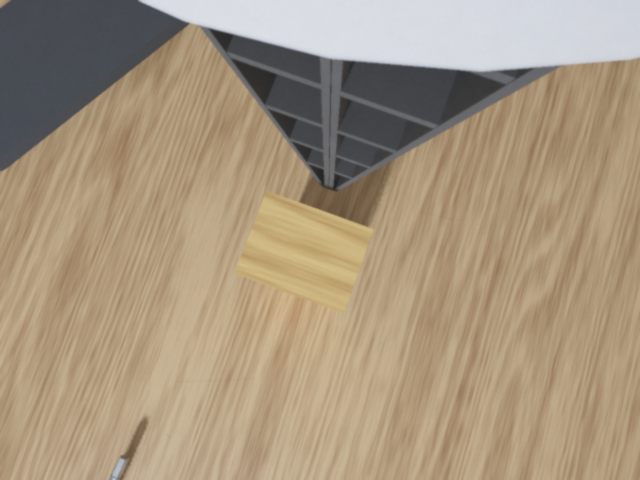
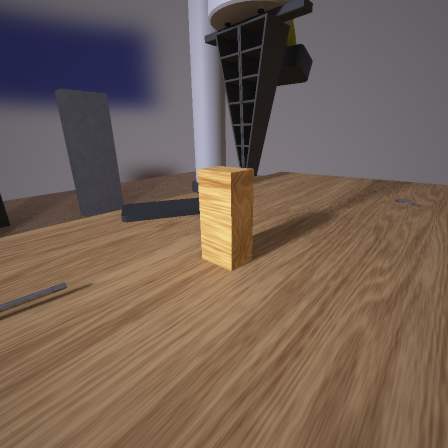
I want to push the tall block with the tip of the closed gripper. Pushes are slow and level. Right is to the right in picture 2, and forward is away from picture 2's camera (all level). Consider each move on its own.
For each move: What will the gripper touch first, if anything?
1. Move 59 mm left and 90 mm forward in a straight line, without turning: Nothing
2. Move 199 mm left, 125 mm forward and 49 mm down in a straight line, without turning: Nothing
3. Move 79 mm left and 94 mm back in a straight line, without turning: The tall block
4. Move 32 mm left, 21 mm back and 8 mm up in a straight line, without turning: The tall block
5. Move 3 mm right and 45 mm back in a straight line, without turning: The tall block
